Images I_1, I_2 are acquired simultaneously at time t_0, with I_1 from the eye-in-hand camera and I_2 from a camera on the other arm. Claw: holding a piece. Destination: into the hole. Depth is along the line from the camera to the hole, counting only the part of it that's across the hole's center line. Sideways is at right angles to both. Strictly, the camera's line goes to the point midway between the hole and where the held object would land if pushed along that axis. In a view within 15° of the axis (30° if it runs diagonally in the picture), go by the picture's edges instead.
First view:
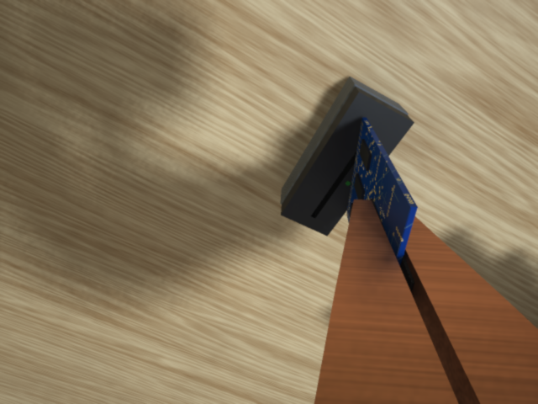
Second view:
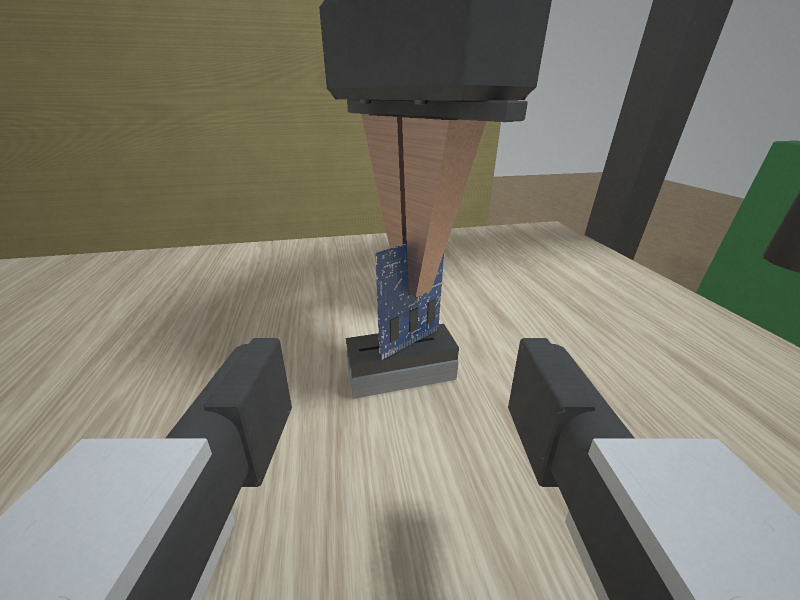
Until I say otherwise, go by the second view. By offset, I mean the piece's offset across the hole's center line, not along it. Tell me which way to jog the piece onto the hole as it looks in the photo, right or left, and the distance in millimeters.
Left, 7.9 millimeters
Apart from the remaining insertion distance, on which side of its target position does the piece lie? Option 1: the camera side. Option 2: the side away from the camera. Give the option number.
1
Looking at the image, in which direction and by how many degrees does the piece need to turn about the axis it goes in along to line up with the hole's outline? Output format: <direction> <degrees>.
clockwise 26
